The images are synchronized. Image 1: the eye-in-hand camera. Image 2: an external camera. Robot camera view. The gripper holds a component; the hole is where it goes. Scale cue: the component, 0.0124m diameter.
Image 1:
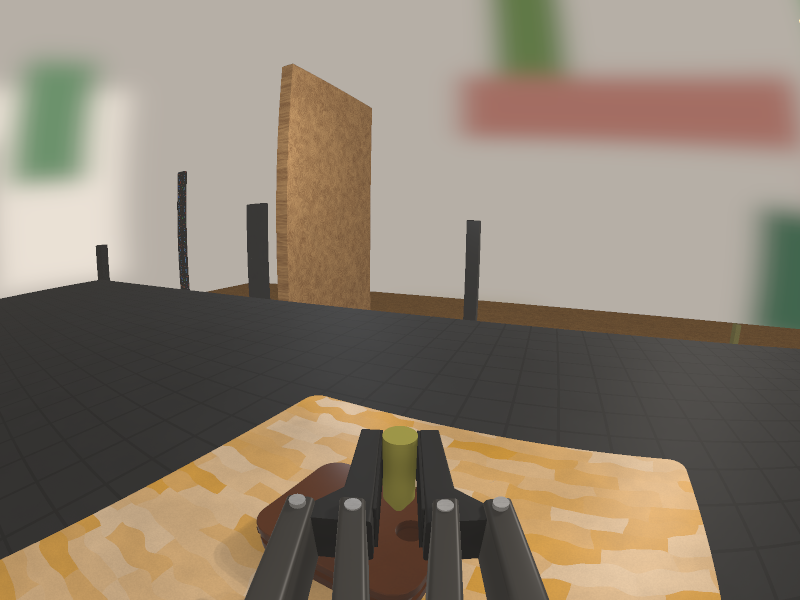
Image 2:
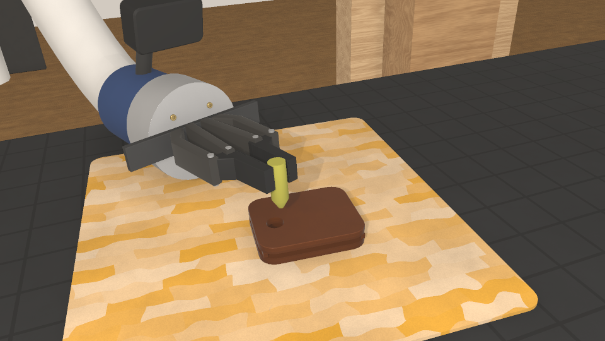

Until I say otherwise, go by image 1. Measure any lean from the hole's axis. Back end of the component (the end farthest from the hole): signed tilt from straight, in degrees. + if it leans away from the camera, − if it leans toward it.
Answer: -2°
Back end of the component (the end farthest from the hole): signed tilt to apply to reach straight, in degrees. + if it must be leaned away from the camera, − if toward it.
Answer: 2°
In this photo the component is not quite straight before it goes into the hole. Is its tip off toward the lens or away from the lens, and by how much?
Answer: Away from the lens, 2°
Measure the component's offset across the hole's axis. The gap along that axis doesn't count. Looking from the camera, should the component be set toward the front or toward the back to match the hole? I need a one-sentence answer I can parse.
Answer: It should be set toward the front.
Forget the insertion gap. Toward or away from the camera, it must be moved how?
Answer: Toward the camera
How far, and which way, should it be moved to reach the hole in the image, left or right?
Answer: 5.2 mm right
